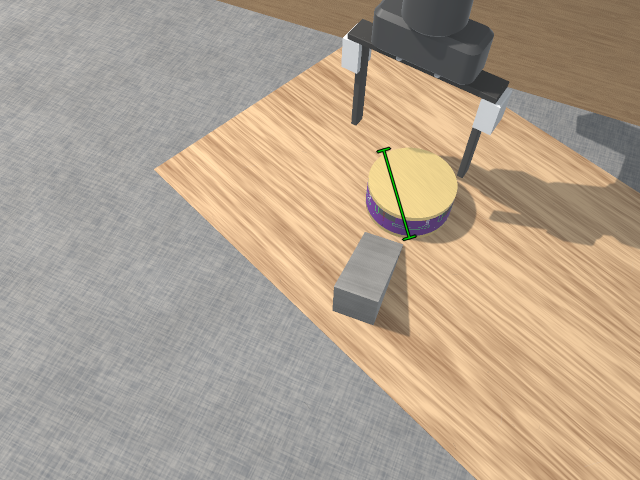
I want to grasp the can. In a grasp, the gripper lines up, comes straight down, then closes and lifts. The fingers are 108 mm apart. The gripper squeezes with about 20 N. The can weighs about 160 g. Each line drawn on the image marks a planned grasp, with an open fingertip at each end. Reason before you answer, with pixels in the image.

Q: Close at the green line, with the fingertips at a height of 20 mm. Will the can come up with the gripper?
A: Open fingertips: [383, 150] and [409, 237]
Way in: clear.
The fingers overlap it by 15 mm from their tips.
Width at the pads: 82 mm
Once gripped, the pads press on it about 10° from head-on.
Weight: about 160 g
Center of mass: [410, 192], 14 mm horizontally from the middle of where it's gripped
The pads can hold that.
Answer: Yes
